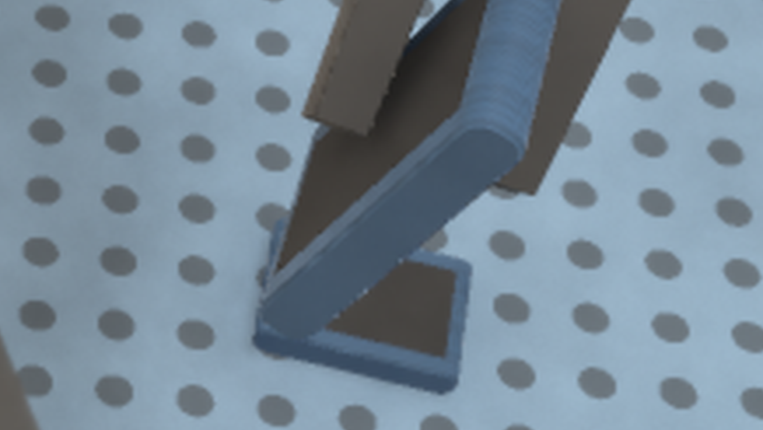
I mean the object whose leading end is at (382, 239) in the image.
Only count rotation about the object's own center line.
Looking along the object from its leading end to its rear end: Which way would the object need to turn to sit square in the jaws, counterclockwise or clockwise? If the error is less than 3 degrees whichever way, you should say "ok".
Counterclockwise
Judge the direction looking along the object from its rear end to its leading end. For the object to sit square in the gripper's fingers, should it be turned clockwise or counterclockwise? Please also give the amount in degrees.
Clockwise, 14.6 degrees
